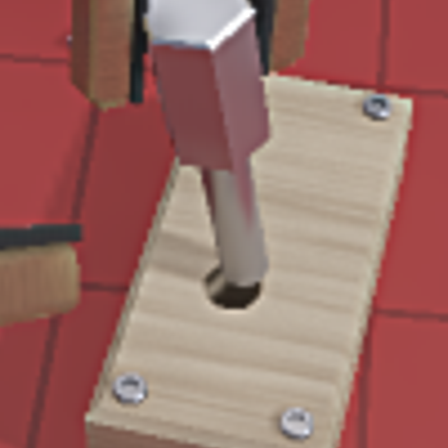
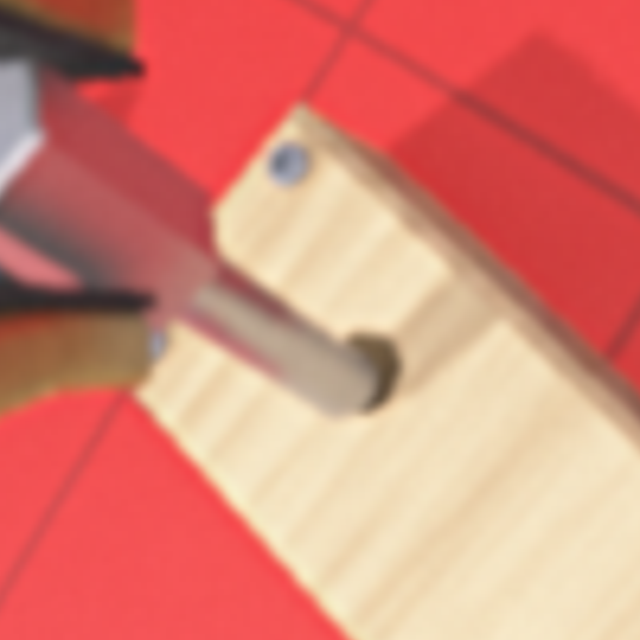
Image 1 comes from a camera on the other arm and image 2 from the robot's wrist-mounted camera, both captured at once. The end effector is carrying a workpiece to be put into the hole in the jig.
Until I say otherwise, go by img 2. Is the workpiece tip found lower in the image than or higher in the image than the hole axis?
lower

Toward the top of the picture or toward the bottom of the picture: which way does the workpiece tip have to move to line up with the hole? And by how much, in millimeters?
up, 2.1 mm

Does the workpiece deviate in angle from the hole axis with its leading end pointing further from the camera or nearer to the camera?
nearer

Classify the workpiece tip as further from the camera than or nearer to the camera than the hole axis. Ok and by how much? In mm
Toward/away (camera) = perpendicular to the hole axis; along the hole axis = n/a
nearer, 0.8 mm

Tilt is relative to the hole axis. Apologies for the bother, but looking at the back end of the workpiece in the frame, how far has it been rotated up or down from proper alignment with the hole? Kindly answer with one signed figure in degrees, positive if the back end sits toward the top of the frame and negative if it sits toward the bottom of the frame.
+9°

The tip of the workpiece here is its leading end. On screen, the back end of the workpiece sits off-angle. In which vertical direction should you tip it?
Down
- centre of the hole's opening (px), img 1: (232, 286)
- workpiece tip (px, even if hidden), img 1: (245, 269)
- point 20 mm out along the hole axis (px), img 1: (235, 204)
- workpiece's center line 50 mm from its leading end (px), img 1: (204, 61)
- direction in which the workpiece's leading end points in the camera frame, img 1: [0.12, 0.52, 0.84]
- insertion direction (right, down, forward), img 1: [-0.02, 0.60, 0.80]
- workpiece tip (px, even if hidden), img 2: (348, 388)
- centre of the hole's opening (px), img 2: (362, 372)
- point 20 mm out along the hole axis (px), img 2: (260, 334)
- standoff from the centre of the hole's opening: 3.0 mm
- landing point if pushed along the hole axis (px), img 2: (362, 393)
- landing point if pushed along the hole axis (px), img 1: (245, 280)
